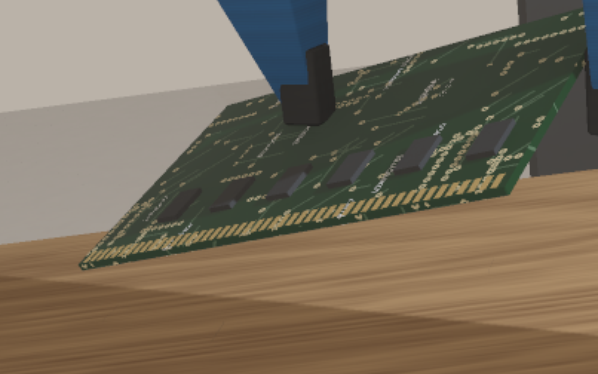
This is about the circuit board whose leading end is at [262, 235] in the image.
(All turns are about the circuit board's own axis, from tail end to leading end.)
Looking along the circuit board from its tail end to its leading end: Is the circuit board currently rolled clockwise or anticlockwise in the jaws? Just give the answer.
Clockwise

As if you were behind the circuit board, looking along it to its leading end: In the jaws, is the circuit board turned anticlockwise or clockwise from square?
Clockwise

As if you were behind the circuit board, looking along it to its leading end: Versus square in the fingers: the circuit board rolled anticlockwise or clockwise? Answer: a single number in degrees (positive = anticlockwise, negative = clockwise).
-14

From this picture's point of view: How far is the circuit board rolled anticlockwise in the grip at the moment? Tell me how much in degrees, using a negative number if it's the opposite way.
14
